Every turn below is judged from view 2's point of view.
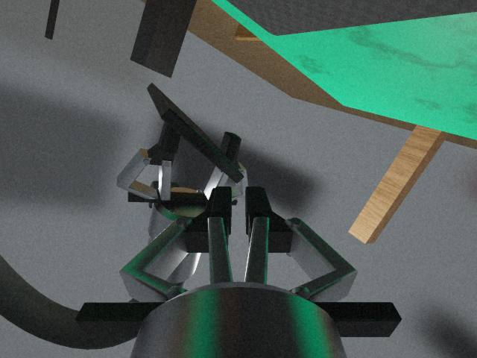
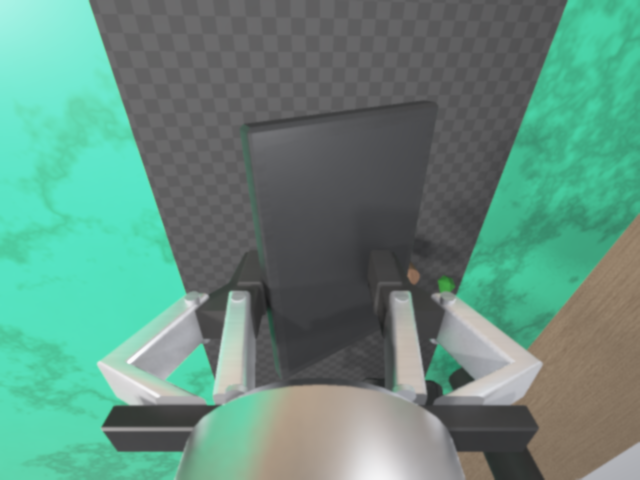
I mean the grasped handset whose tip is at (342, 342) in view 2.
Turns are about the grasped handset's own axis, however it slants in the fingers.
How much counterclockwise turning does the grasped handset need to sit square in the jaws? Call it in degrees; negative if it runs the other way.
-31
